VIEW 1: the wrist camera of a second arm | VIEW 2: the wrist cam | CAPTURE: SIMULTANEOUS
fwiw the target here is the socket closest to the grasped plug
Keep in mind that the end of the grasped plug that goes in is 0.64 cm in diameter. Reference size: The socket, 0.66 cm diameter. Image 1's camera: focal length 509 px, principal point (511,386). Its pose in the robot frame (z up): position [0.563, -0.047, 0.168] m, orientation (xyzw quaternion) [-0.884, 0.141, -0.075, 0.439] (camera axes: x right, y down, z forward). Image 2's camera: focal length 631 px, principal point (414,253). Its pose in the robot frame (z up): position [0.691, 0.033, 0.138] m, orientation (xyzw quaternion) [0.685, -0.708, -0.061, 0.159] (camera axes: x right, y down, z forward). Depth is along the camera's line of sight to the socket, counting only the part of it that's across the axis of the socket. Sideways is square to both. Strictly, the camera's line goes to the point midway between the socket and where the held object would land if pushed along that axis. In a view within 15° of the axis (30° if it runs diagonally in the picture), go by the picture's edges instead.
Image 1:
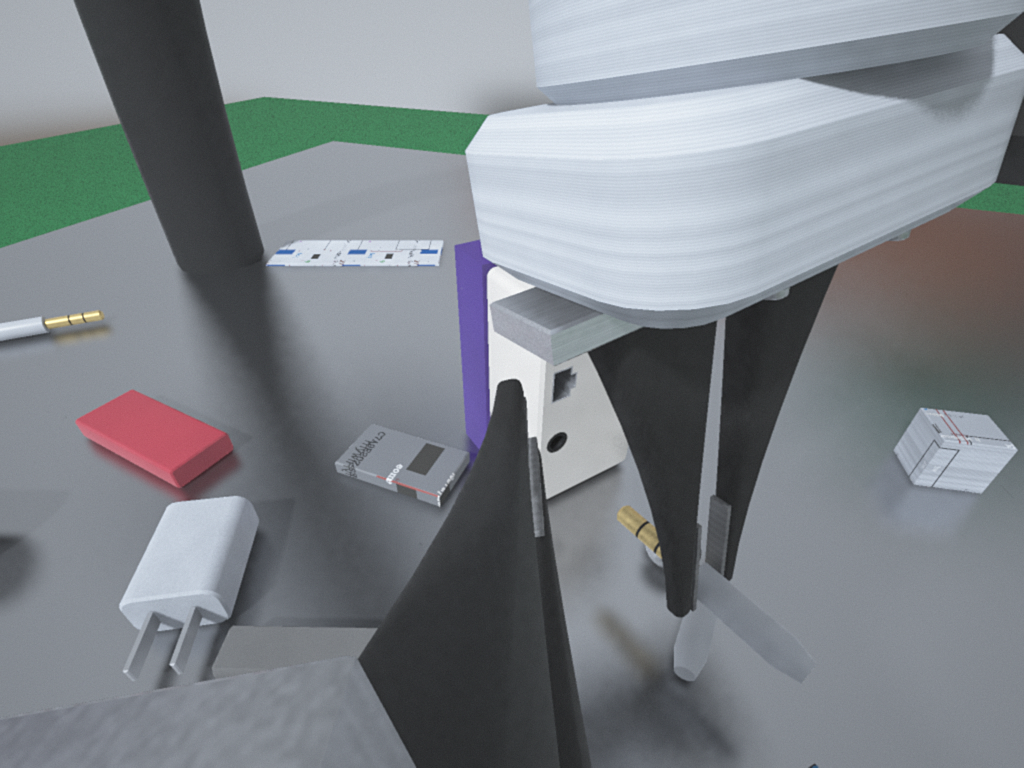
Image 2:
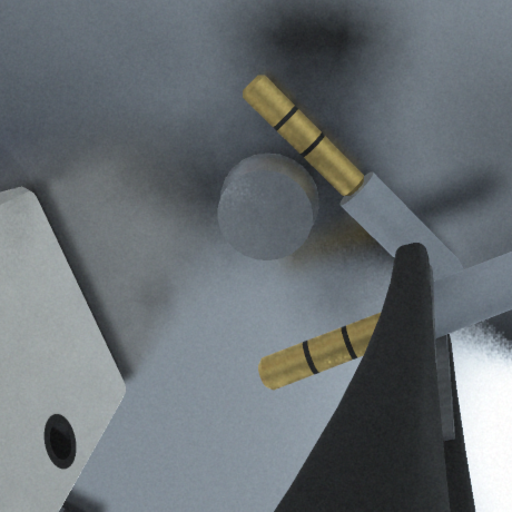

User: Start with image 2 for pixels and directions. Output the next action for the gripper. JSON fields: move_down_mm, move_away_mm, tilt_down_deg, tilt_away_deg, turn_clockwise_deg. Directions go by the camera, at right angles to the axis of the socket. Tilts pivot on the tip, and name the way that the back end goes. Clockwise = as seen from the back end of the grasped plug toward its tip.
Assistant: {"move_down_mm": 0.9, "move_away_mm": -1.8, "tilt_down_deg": 4, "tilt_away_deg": 2, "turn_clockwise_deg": 0}
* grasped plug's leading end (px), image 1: (621,511)
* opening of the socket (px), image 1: (557,442)
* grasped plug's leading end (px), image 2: (263,375)
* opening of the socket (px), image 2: (60,441)
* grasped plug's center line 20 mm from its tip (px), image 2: (365,336)
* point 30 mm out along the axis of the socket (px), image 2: (225,392)
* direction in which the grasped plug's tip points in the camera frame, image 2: [-0.93, 0.36, -0.02]
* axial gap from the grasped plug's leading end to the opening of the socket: 3.7 cm
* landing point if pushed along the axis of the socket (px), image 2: (64,434)
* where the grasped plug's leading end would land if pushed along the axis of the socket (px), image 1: (556,446)

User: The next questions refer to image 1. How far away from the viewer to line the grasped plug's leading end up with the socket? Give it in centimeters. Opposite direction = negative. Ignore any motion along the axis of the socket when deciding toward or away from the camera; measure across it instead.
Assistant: -0.2

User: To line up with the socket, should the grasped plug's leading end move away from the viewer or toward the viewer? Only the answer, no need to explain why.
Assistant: toward
